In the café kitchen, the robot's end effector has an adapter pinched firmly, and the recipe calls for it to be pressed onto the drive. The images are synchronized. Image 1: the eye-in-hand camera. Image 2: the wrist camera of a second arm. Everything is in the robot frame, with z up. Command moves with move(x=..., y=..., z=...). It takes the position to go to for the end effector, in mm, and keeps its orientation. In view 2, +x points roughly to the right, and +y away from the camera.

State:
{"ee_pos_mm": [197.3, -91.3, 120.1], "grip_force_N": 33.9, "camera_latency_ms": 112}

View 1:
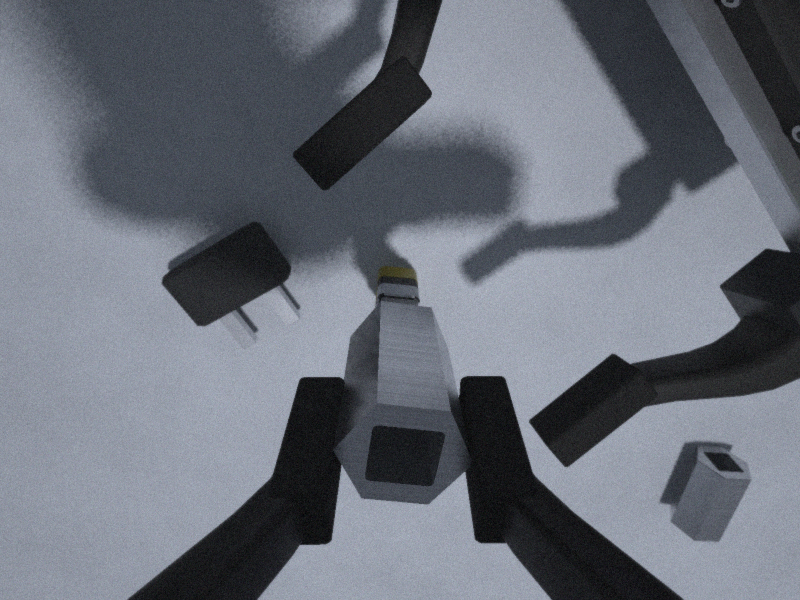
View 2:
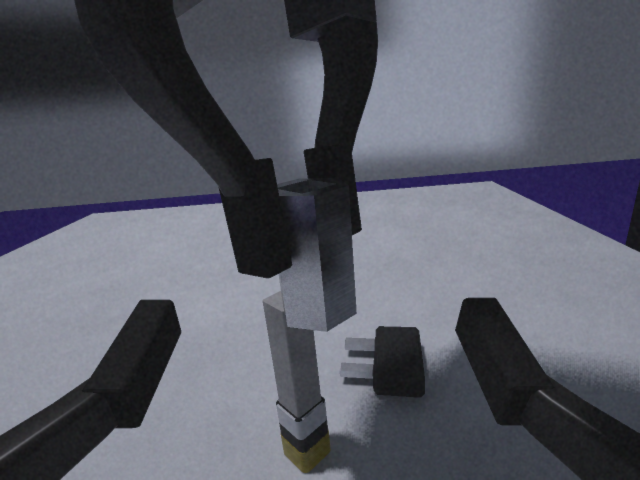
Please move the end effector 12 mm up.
move(x=197.3, y=-91.3, z=132.1)
